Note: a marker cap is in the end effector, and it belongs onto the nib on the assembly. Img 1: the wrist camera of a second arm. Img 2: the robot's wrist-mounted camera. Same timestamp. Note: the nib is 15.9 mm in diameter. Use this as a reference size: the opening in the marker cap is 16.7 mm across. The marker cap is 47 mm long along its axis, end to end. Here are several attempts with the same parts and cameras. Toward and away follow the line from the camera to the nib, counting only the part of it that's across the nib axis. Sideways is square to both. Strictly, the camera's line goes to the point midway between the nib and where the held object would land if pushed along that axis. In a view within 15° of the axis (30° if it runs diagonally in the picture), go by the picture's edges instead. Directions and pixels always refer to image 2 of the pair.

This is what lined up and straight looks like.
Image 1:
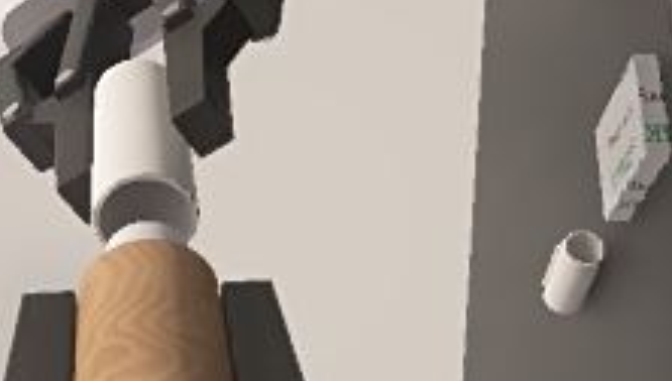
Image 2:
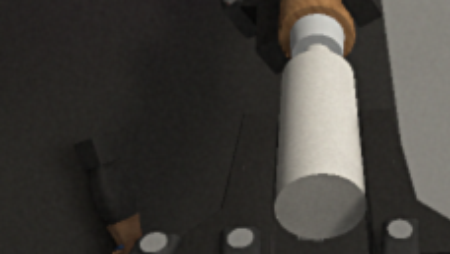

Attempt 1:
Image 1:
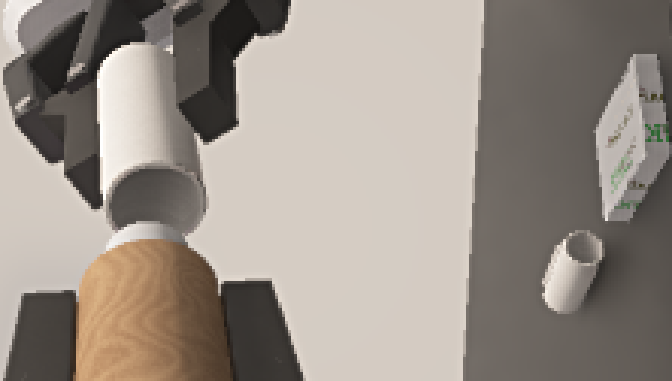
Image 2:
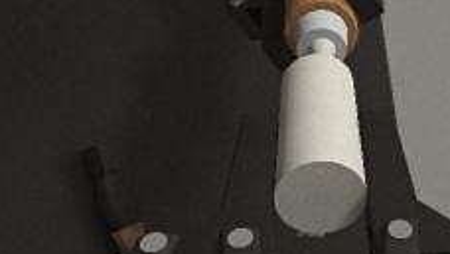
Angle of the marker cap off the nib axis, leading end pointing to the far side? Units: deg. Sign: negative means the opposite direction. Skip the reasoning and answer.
3
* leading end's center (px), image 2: (317, 84)
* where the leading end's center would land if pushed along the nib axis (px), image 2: (317, 66)

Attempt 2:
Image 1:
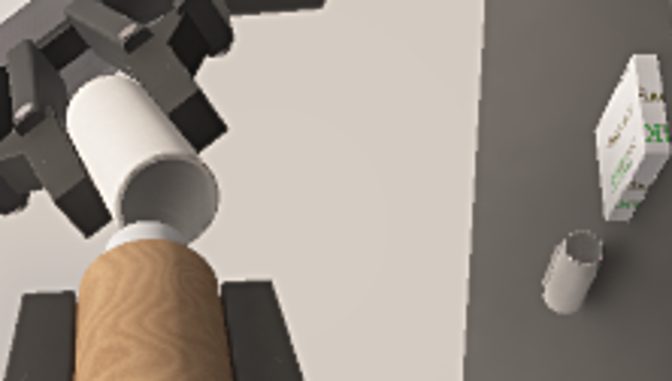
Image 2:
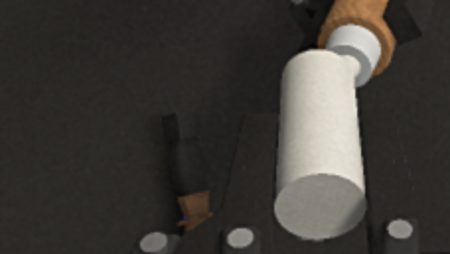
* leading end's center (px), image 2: (317, 79)
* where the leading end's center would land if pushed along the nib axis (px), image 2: (320, 73)

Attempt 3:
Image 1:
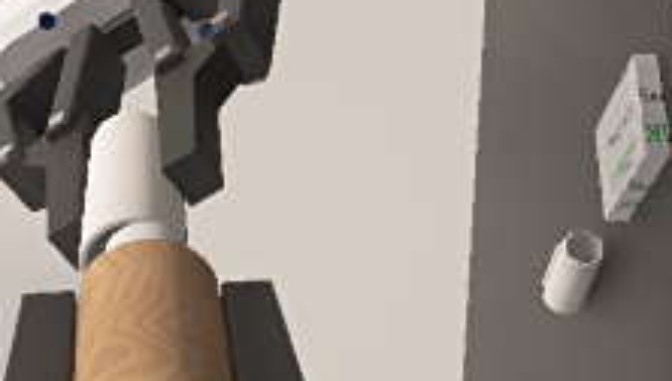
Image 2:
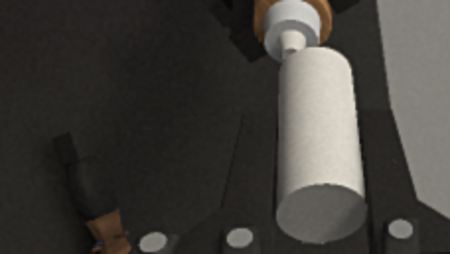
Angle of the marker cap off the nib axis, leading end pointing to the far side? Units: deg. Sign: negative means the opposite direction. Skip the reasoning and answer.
-4
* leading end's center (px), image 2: (315, 74)
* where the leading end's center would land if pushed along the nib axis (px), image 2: (315, 71)
